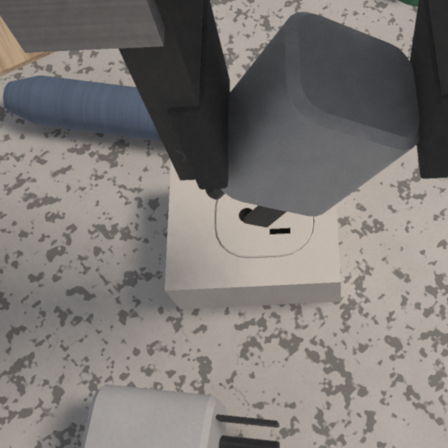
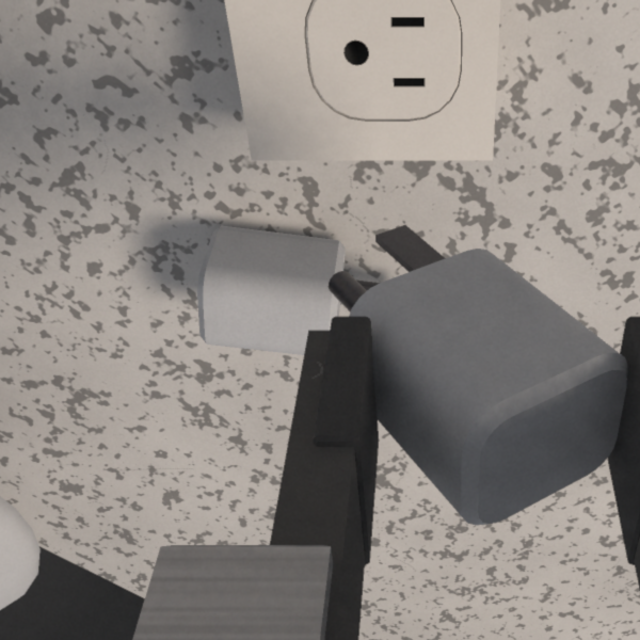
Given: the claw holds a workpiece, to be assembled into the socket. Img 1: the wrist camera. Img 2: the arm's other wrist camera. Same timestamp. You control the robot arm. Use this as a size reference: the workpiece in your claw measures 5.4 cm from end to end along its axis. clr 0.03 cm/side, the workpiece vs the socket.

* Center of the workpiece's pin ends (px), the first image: (235, 196)
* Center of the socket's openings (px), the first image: (264, 214)
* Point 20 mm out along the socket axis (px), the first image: (257, 187)
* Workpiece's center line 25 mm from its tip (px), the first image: (284, 149)
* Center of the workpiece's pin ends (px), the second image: (367, 271)
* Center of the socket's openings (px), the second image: (384, 52)
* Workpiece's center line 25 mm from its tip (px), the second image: (442, 342)
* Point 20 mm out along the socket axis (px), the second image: (379, 94)
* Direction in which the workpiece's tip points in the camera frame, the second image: [-0.55, -0.57, 0.61]
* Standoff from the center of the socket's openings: 53 mm
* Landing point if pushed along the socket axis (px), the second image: (381, 133)
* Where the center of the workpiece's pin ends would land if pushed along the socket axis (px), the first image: (260, 266)
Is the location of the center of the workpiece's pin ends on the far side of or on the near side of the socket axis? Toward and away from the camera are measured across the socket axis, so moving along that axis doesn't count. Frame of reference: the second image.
Far side
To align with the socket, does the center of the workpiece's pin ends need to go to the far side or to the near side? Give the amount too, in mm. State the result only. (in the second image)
18 mm to the near side
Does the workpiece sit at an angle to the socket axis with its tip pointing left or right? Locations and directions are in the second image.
Left
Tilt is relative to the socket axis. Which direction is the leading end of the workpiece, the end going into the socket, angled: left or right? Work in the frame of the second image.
left
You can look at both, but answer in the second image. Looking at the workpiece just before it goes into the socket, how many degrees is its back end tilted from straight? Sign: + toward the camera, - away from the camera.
+7°
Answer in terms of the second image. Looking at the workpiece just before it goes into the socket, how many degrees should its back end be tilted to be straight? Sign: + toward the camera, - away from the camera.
-7°
